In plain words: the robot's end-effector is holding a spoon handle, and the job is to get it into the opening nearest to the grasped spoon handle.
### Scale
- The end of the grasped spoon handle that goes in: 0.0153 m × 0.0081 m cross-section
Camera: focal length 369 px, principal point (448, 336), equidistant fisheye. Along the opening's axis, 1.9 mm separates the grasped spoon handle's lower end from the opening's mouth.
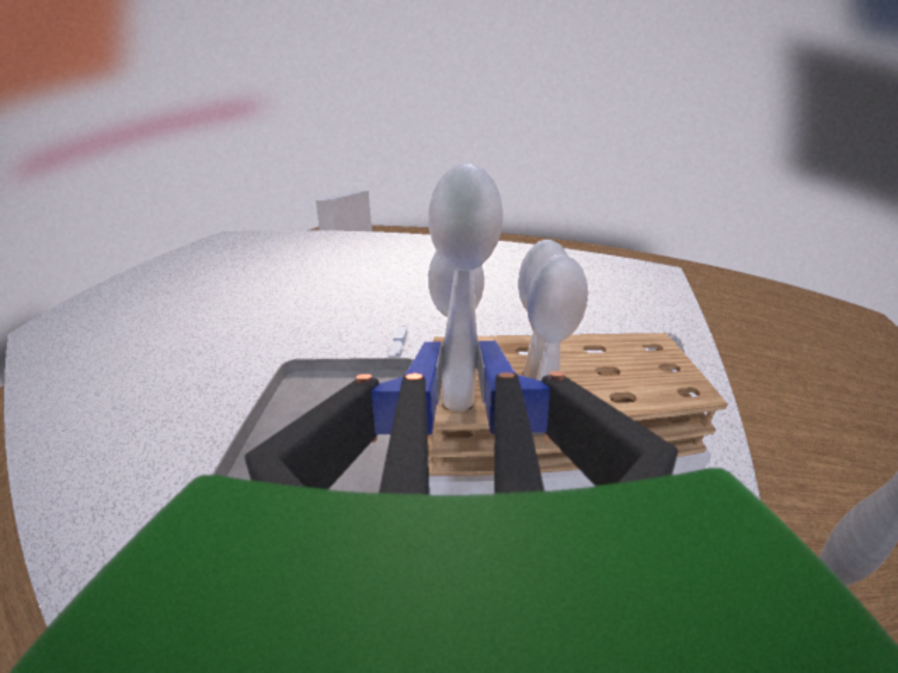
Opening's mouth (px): (458, 404)
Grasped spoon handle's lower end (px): (457, 407)
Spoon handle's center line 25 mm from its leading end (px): (459, 365)
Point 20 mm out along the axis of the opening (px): (457, 371)
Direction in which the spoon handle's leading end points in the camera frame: [-0.02, 0.87, 0.50]
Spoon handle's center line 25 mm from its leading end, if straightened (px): (457, 365)
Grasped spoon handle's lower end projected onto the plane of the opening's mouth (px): (457, 410)
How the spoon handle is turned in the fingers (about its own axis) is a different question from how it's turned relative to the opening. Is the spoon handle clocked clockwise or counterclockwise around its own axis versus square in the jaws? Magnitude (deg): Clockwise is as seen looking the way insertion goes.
0°
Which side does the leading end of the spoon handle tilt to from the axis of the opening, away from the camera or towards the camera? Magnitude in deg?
1° away
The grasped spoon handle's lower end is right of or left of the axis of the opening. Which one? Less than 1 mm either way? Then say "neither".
neither
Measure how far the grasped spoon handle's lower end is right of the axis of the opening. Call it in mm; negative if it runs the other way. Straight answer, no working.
-0.2
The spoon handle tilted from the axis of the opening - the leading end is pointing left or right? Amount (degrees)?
3° left
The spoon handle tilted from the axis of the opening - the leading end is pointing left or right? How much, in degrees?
3° left
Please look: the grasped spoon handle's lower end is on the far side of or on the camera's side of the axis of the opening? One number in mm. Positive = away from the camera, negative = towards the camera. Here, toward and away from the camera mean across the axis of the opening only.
-4.9
